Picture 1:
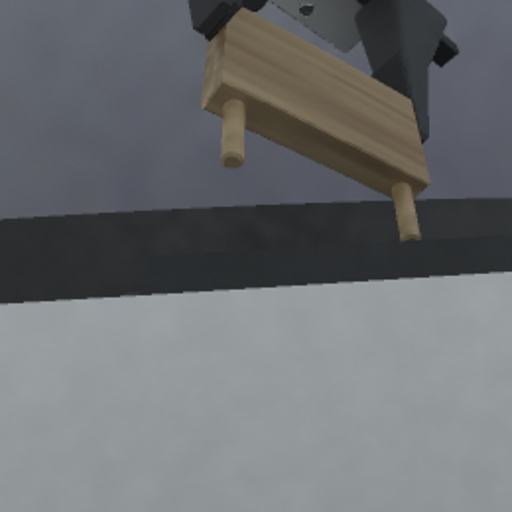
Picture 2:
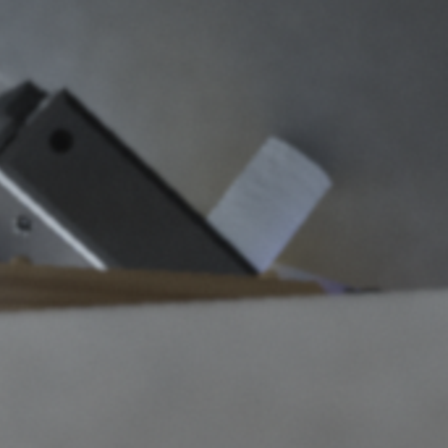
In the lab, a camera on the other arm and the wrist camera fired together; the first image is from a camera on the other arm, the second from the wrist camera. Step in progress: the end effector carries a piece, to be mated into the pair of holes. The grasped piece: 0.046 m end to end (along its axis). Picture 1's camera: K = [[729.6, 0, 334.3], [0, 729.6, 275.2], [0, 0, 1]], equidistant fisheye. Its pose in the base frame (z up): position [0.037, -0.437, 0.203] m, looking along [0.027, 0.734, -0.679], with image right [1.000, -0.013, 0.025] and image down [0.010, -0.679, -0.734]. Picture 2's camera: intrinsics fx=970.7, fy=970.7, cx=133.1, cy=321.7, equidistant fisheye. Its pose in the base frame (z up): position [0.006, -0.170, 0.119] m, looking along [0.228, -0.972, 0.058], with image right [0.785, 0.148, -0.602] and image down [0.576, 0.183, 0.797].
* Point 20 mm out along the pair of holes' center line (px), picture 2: (161, 234)
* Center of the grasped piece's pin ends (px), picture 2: (145, 273)
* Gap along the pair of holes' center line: 13.8 mm
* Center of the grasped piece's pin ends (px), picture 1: (328, 205)

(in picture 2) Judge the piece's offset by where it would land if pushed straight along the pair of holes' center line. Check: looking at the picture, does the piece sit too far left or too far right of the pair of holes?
Too far left

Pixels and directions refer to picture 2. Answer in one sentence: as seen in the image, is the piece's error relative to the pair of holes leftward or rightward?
Its error is leftward.
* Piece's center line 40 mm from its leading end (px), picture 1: (316, 77)

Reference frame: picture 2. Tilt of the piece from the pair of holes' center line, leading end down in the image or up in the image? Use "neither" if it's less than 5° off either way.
neither

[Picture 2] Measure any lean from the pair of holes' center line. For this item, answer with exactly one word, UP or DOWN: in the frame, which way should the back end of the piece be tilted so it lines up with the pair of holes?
UP

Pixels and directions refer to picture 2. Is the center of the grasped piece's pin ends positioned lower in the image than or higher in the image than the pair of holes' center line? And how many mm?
Lower, 7.3 mm

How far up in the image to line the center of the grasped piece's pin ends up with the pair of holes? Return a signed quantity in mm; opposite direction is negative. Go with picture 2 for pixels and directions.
7.3
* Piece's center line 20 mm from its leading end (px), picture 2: (147, 303)
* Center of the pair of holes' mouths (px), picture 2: (145, 219)
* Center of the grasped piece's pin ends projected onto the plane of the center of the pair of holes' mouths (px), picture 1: (328, 257)
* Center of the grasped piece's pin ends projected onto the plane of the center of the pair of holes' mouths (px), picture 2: (135, 259)
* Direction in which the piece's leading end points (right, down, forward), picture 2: [0.00, -0.27, 0.96]

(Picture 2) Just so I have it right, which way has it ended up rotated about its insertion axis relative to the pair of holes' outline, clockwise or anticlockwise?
Anticlockwise

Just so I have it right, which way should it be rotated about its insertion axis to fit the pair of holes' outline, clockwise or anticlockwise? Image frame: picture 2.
Clockwise

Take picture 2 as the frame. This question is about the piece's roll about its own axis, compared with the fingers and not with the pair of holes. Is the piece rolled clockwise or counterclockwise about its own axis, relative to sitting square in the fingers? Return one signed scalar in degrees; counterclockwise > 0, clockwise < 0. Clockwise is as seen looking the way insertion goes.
-6.6
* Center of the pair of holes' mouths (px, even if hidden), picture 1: (310, 284)
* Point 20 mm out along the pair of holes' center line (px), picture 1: (311, 211)

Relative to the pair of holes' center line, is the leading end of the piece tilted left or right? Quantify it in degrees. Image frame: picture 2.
Right, 6.5°
